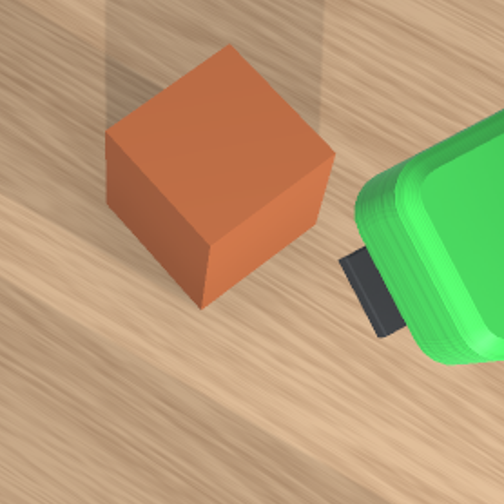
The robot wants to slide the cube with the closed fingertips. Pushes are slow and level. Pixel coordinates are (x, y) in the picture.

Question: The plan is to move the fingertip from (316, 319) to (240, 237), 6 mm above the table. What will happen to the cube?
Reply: It slides along with almost no turn.
